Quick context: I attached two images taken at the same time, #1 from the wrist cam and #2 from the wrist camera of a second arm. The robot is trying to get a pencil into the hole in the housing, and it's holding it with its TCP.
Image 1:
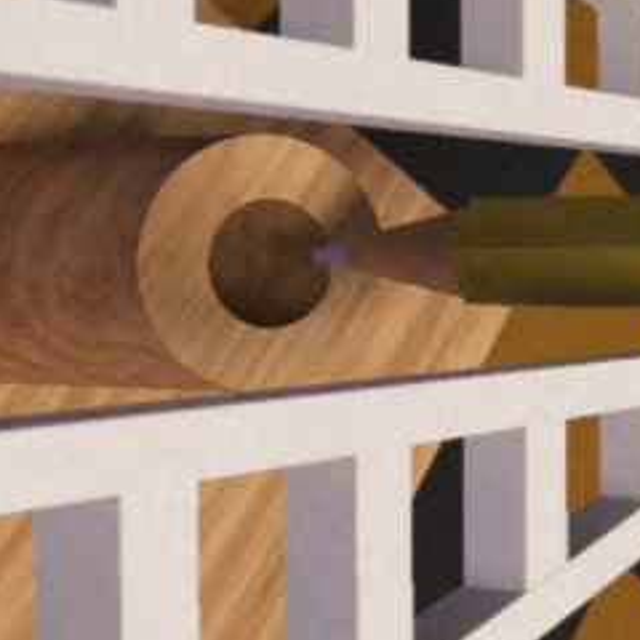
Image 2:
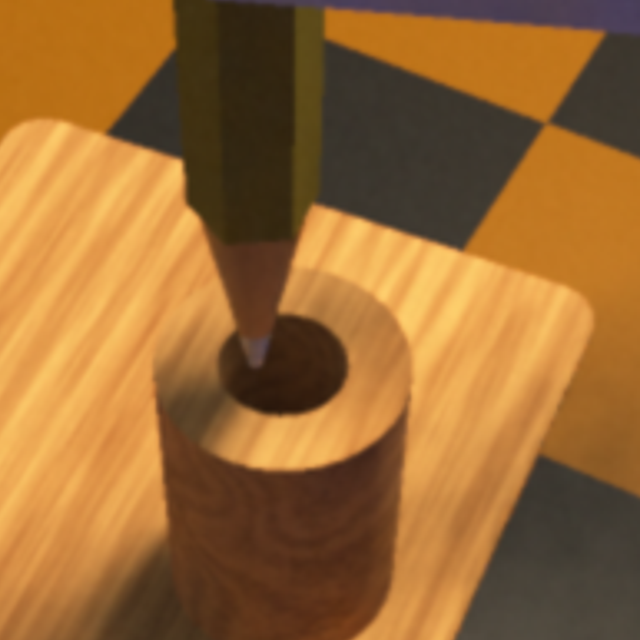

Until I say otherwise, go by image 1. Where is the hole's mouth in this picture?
(273, 263)
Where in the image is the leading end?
(316, 253)
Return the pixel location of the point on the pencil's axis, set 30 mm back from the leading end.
(589, 253)
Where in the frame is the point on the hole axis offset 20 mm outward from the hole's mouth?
(452, 264)
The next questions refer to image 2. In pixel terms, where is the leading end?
(255, 362)
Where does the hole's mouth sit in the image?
(283, 364)
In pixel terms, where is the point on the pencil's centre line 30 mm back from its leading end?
(250, 97)
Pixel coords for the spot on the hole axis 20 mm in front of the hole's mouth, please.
(283, 200)
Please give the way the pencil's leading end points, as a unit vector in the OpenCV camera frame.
[-0.03, 0.46, 0.89]
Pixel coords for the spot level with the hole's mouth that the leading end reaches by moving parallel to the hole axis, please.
(255, 376)
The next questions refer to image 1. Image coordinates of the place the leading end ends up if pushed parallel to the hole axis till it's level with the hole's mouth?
(300, 253)
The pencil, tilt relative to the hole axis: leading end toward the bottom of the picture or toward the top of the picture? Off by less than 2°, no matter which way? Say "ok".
ok
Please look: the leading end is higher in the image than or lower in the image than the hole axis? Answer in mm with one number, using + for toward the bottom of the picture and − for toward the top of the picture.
-0.9
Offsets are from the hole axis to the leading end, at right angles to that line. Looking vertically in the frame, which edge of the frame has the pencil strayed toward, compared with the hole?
The top edge
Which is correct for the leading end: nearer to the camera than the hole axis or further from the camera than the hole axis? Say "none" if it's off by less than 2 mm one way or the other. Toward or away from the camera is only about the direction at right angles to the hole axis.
further
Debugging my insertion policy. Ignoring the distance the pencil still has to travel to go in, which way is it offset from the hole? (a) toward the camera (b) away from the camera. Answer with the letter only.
b
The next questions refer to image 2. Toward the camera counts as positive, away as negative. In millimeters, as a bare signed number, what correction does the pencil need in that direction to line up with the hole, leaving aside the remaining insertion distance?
-1.4
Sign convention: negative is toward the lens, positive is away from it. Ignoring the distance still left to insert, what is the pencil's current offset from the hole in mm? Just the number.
-1.4
